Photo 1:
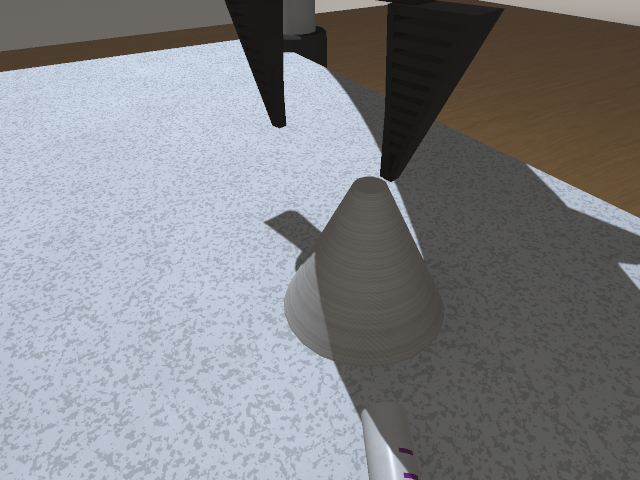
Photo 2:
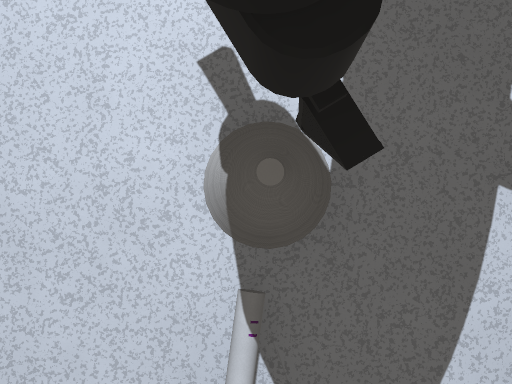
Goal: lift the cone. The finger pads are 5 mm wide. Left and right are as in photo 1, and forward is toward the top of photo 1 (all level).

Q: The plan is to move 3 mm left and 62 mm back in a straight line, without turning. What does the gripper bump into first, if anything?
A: The cone
